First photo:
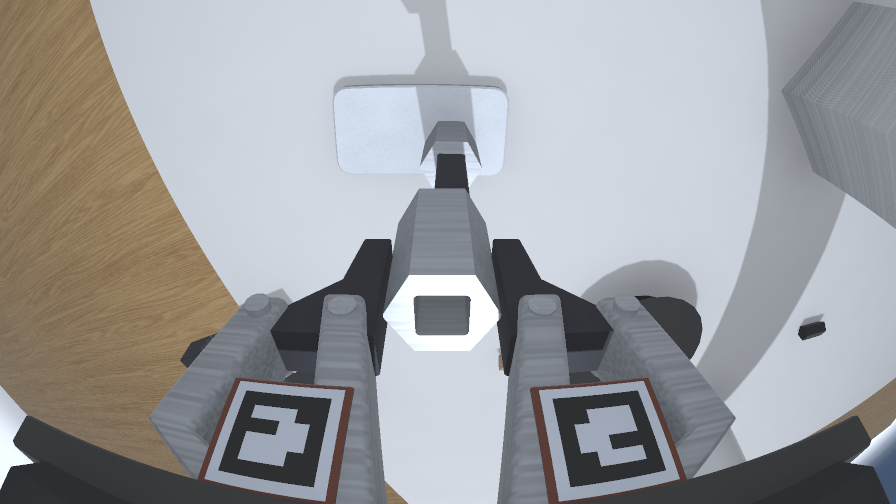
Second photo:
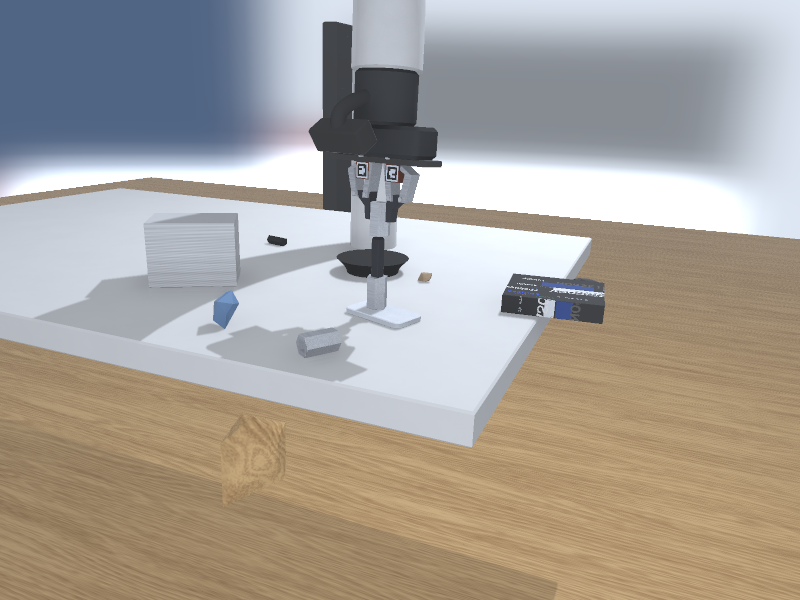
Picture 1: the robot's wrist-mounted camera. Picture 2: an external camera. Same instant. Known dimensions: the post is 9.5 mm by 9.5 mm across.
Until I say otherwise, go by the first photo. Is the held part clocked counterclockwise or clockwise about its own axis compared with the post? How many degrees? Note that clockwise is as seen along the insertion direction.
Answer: Counterclockwise, 1°
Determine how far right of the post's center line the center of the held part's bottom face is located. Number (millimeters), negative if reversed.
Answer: -2
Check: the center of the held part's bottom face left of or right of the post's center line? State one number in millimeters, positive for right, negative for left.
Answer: -2
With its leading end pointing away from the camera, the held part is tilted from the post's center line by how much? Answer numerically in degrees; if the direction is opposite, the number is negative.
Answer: -3
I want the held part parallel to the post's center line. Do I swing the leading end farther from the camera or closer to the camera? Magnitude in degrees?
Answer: Farther, 3°
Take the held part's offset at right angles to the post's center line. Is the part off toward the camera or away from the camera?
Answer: toward the camera
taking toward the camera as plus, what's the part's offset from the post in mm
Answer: +1 mm
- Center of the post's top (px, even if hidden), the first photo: (451, 220)
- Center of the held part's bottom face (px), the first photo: (442, 222)
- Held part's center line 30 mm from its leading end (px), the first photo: (442, 304)
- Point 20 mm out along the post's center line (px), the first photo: (452, 264)
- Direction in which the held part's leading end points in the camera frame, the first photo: [0.00, -0.57, 0.82]
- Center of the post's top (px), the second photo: (378, 237)
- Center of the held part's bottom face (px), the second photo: (379, 235)
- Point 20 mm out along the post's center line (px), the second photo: (378, 217)
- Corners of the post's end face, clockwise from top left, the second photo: (372, 236), (378, 235), (383, 237), (378, 238)
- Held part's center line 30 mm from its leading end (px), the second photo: (380, 205)
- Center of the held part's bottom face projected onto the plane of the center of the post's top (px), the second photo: (379, 237)
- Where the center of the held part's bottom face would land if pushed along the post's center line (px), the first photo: (442, 218)
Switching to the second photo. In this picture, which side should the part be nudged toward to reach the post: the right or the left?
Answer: It should be nudged toward the left.
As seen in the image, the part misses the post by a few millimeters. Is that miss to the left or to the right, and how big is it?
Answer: To the right, 1 mm
